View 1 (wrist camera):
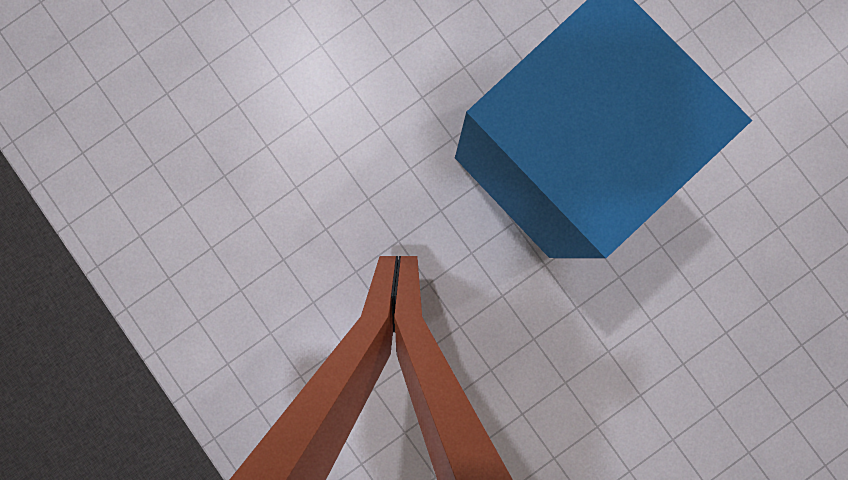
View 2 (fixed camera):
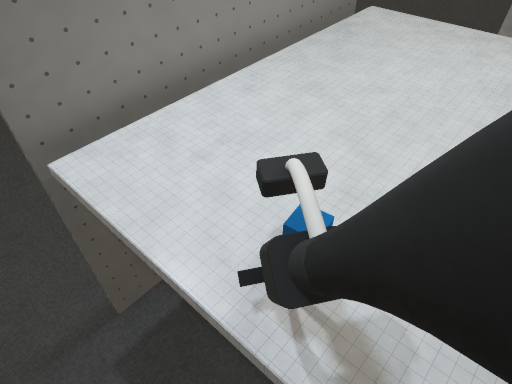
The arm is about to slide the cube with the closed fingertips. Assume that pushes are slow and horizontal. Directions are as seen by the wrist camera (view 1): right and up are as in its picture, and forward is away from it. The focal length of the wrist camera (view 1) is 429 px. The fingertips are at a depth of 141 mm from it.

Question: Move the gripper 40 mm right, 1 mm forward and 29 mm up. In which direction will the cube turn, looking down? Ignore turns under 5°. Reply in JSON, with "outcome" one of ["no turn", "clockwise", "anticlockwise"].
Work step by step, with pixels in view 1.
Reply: The push goes from (399, 273) to (518, 185).
In view 1, it goes mostly right.
The center of mass is at (574, 142). Projected to the push's height, it's at (561, 153).
The push's line passes through the center of mass.
Pushing right, through the center of mass, slides it with almost no turn.
Answer: {"outcome": "no turn"}
